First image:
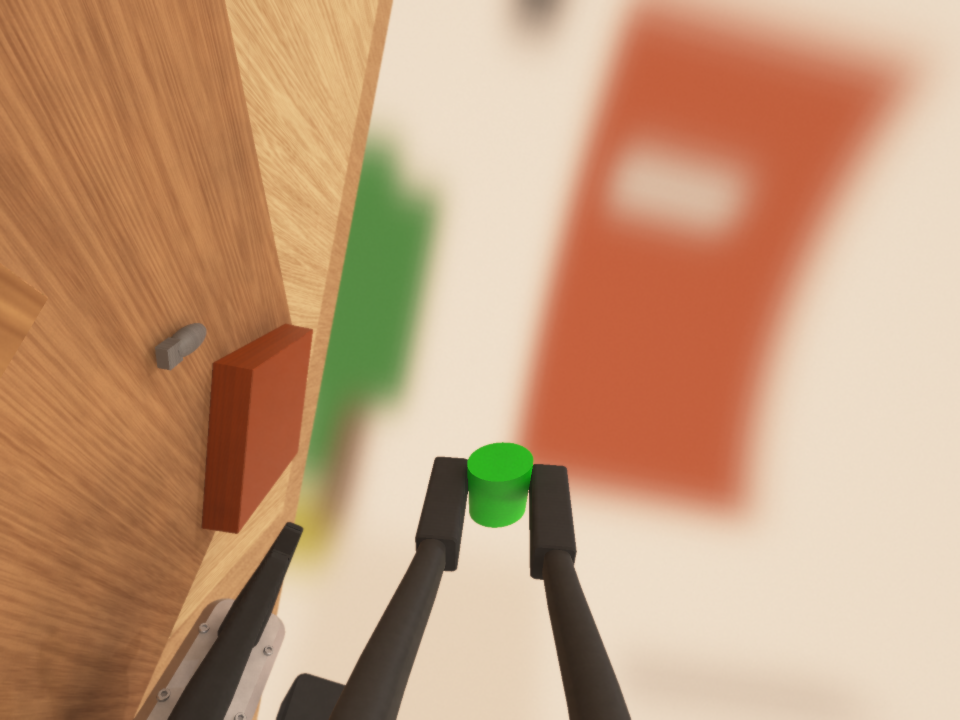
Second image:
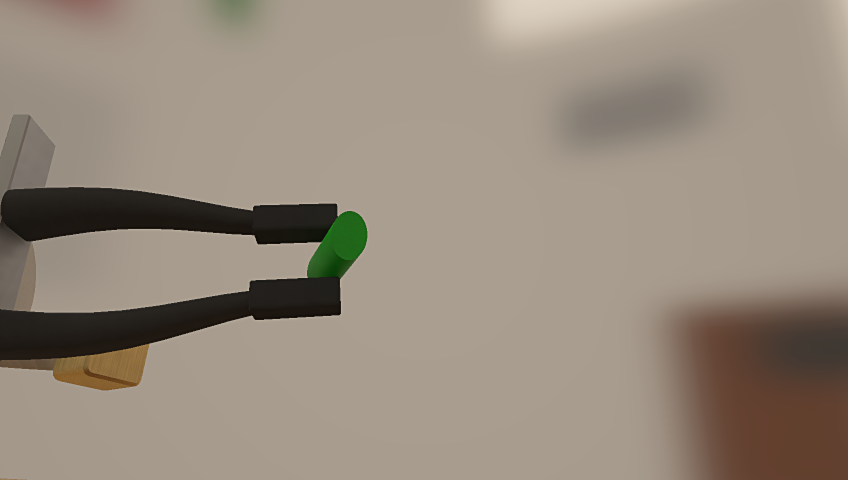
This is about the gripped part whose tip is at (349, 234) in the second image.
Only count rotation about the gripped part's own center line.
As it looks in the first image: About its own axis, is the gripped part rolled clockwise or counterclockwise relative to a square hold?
Counterclockwise

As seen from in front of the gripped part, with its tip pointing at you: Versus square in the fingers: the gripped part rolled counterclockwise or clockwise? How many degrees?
Clockwise, 12°

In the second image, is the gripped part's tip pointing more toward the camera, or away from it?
Toward

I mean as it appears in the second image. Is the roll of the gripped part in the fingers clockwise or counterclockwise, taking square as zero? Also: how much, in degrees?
Clockwise, 12°
